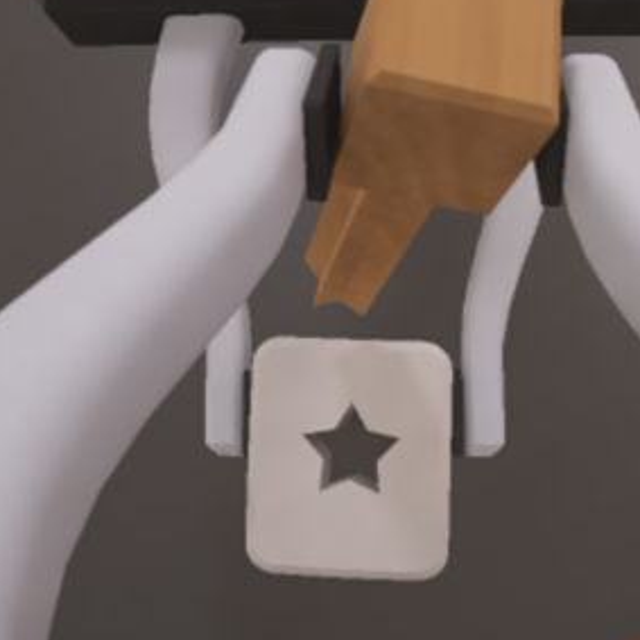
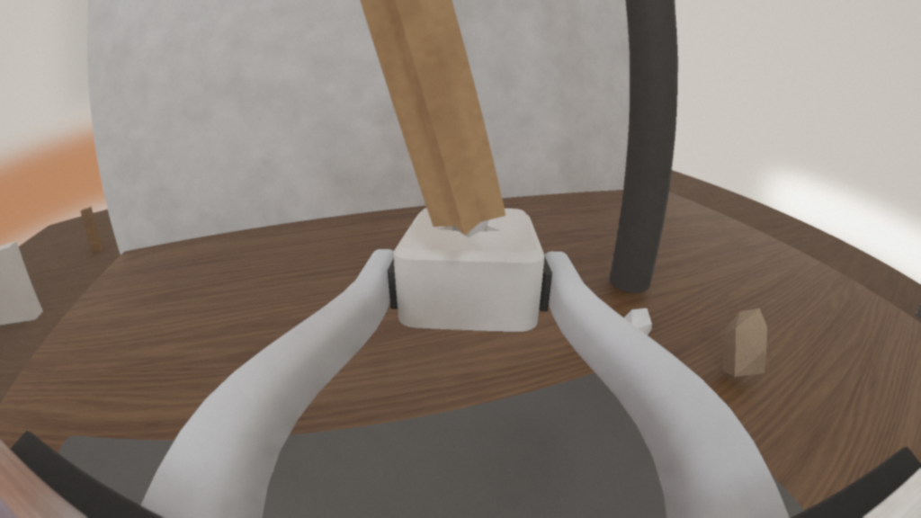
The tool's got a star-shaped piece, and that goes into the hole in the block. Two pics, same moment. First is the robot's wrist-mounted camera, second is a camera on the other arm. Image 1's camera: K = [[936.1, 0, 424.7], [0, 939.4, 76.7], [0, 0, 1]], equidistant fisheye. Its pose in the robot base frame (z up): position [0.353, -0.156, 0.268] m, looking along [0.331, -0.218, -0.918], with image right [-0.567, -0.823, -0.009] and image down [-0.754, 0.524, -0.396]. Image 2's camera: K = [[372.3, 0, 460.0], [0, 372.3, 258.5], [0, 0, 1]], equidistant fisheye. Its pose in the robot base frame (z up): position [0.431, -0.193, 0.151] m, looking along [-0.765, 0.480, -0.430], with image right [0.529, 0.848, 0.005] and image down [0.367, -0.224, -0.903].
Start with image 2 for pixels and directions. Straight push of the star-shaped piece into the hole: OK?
Not yet. Swing the star-shaped piece's tail end 14 degrees right and 11 degrees away from the camera, pivoting on its leading end. Roll it 6 degrees counterclockwise, as seen from its tail end. Move the star-shaped piece 26.4 mm away from the camera. Then slide it straight in.
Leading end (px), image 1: [343, 278]
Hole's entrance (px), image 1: [350, 452]
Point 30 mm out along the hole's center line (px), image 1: [330, 464]
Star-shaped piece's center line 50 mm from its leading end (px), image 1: [422, 121]
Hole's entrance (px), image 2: [469, 226]
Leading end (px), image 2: [470, 215]
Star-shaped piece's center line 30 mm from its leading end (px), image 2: [418, 35]
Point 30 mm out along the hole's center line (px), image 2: [470, 100]
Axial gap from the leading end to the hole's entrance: 10.0 mm
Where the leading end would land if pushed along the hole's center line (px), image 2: [469, 271]
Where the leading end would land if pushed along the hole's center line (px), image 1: [348, 286]
